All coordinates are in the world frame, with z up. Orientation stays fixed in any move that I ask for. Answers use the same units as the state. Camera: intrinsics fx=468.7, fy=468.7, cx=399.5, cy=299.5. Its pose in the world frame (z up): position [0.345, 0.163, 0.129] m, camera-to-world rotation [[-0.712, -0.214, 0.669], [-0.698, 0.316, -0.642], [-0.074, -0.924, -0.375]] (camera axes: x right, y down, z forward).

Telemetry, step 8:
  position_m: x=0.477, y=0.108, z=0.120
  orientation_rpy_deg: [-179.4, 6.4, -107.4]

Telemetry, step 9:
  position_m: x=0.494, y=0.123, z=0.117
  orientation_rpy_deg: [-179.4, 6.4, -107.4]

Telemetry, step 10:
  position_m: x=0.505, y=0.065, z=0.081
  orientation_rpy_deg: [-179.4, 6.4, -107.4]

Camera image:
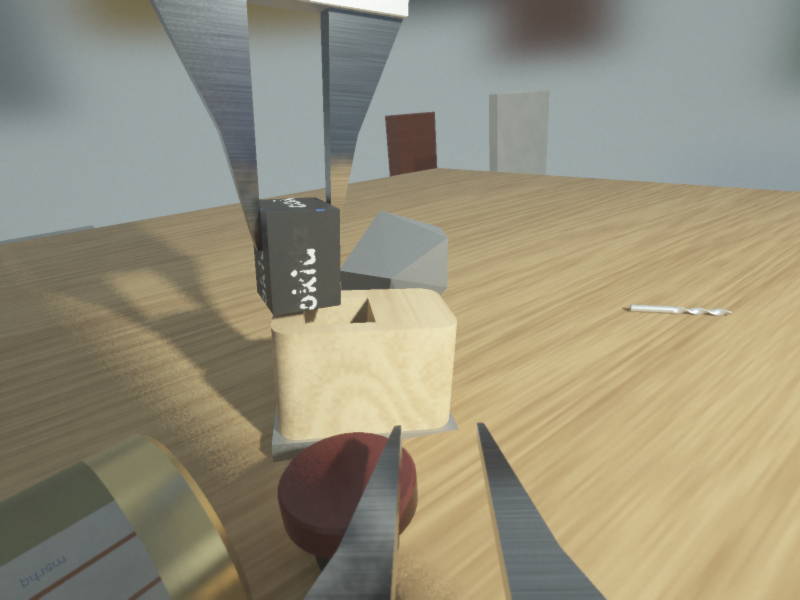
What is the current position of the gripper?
x=0.505, y=0.065, z=0.081
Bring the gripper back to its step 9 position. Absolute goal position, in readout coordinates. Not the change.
x=0.494, y=0.123, z=0.117
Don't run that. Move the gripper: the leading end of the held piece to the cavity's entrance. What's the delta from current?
x=-0.013, y=-0.010, z=-0.006
